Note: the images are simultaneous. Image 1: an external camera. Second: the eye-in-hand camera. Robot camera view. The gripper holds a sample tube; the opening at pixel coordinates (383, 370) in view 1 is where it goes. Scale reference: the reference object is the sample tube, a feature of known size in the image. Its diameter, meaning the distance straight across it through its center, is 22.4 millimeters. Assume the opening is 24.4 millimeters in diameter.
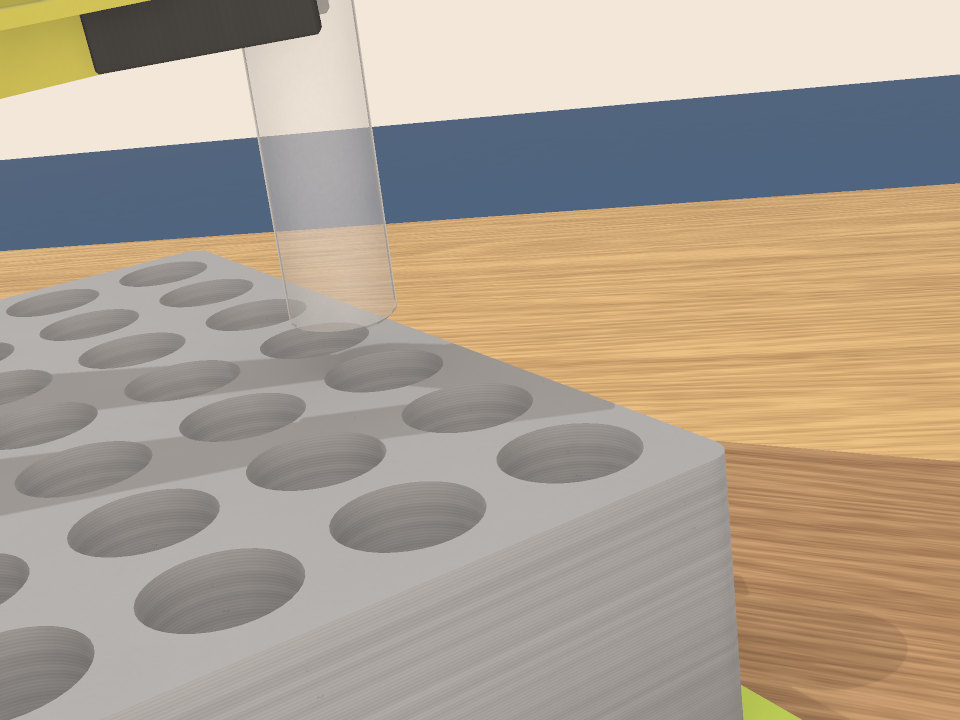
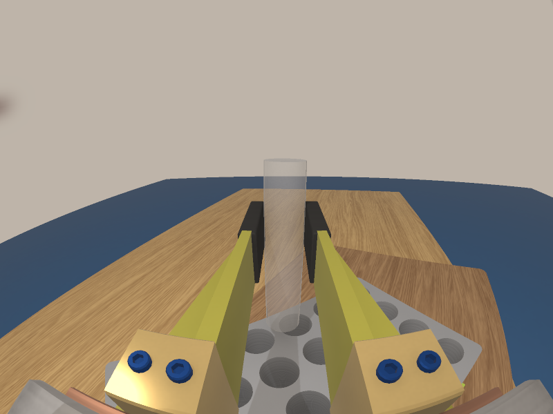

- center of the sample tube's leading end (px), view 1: (344, 316)
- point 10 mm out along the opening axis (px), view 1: (376, 323)
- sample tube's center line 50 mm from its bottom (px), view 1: (305, 74)
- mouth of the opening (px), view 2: (295, 324)
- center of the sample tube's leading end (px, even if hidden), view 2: (282, 321)
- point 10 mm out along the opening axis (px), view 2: (295, 314)
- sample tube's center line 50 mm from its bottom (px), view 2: (283, 260)
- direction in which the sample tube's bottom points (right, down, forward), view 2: [-0.01, 0.96, 0.28]
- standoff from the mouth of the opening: 9.9 mm
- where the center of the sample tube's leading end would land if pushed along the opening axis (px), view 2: (283, 331)
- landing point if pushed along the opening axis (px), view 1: (351, 361)
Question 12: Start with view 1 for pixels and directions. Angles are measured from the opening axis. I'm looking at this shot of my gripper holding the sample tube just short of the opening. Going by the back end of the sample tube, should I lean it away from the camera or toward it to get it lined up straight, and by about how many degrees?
Away from the camera, 3.6°
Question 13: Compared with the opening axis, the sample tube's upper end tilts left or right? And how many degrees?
right, 0.3°
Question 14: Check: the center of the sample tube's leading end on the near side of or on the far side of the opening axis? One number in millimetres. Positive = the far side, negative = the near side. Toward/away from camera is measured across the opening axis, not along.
9.3
